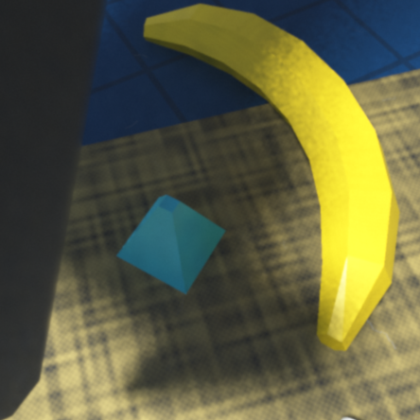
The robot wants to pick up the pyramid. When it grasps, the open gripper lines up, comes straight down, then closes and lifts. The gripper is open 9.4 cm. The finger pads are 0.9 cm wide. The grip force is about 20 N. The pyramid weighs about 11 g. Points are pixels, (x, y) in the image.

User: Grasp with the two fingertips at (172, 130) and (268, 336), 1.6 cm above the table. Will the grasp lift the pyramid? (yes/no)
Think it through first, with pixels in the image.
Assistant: Way in: clear.
The fingers overlap it by 0.2 cm from their tips.
They only catch its edge, so the first finger pushes it aside.
Answer: no
